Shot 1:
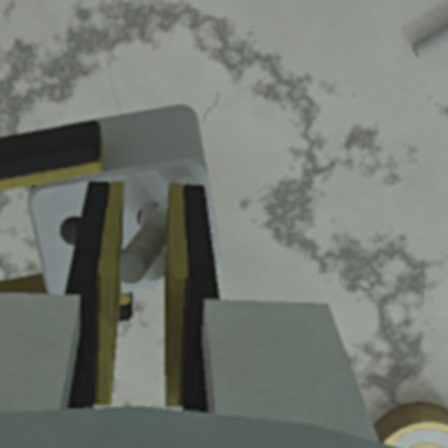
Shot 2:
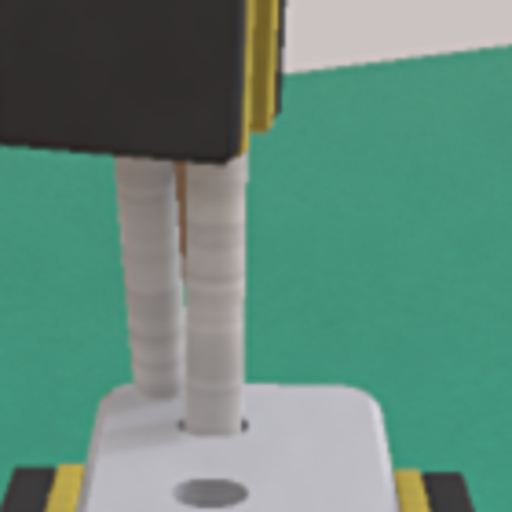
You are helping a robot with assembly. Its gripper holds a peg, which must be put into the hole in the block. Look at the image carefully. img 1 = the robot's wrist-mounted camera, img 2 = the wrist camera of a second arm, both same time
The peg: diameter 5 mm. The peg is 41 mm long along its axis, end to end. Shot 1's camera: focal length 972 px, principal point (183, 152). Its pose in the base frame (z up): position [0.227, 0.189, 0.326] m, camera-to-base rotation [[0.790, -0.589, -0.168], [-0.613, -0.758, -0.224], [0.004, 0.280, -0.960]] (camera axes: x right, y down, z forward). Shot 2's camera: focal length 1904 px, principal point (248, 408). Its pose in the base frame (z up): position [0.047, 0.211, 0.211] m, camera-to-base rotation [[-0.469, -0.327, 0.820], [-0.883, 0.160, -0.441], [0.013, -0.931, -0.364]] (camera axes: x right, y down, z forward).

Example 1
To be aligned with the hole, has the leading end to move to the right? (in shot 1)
no
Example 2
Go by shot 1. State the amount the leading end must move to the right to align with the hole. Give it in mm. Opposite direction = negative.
-21.1
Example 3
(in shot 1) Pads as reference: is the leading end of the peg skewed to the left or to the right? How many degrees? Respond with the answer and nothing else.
15° right
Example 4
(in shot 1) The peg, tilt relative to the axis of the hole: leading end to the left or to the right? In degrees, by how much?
15° right
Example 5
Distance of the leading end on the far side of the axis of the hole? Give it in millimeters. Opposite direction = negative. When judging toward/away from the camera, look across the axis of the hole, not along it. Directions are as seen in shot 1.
-10.6
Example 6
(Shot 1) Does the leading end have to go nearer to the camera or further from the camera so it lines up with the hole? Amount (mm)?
10.6 mm further
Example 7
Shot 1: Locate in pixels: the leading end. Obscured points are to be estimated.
(188, 188)
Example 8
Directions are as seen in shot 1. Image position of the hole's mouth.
(75, 231)
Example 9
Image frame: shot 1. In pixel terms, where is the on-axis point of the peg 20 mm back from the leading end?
(163, 223)
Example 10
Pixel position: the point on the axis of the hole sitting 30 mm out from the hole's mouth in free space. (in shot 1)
(60, 296)
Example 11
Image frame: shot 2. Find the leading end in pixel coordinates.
(161, 385)
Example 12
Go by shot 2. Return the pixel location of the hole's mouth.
(209, 493)
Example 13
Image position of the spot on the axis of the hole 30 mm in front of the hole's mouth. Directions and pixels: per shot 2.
(213, 118)
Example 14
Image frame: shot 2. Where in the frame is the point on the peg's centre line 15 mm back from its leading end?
(150, 241)
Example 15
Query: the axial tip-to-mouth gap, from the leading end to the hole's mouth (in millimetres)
0.8
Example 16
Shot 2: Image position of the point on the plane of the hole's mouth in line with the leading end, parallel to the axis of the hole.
(161, 393)
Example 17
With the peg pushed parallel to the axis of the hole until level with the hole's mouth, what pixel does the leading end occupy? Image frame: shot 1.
(188, 187)
